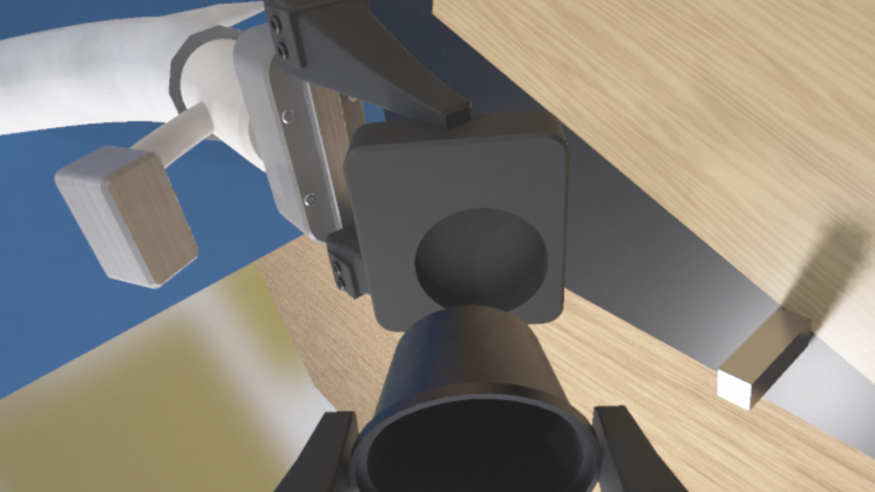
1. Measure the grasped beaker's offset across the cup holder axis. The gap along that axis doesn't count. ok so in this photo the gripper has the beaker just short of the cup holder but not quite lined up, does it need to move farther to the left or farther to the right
farther to the right
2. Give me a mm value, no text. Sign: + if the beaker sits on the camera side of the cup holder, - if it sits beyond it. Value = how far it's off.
23
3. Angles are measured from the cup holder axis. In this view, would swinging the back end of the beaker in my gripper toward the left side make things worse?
No
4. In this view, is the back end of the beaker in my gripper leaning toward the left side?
No
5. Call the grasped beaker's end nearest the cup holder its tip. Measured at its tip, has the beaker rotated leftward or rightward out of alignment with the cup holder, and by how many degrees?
Leftward, 2°
